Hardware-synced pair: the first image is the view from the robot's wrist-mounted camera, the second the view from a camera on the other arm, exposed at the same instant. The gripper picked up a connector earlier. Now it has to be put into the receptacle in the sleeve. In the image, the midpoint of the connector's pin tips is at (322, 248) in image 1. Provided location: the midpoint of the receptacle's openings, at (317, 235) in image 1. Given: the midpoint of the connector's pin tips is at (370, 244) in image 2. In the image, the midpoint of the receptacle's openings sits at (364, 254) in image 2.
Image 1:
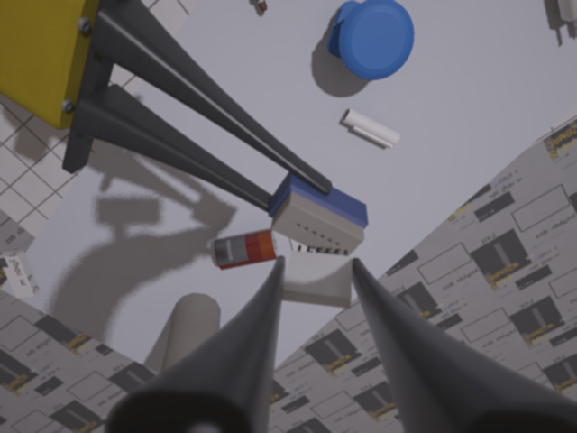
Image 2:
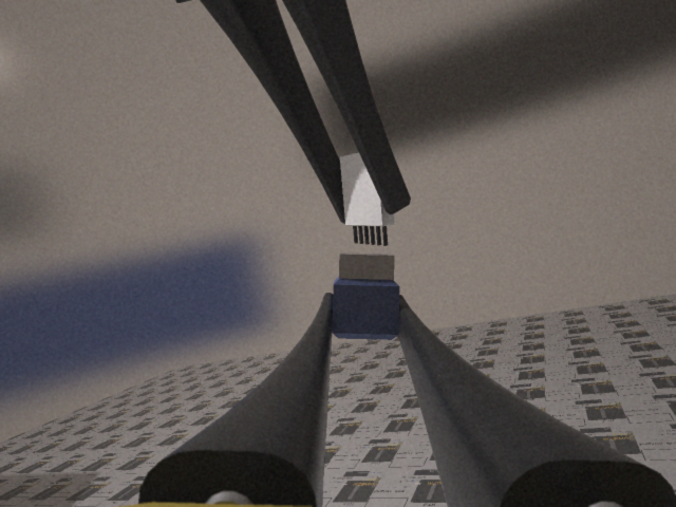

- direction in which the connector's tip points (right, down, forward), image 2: [0.09, 0.99, 0.12]
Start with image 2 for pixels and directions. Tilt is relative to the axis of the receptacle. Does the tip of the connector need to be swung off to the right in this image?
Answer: No.
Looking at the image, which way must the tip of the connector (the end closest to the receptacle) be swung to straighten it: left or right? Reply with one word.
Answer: left
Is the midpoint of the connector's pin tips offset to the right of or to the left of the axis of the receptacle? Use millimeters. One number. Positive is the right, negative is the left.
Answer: 2
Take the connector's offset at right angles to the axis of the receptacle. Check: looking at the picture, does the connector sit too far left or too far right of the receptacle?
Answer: Too far right
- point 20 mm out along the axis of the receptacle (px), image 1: (315, 273)
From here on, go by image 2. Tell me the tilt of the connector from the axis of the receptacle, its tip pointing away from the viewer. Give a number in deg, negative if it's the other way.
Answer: 8.4
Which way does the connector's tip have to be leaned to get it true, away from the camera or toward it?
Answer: Toward
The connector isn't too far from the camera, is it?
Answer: Yes, it is.
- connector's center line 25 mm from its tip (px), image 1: (317, 291)
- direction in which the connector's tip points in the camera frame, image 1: [0.15, -0.49, 0.86]
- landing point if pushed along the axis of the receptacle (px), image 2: (370, 254)
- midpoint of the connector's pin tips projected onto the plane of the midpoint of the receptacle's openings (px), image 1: (322, 242)
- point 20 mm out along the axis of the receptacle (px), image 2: (365, 191)
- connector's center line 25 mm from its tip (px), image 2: (364, 166)
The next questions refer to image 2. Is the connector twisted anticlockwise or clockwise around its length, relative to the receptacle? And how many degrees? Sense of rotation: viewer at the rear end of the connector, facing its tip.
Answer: anticlockwise, 29.2 degrees
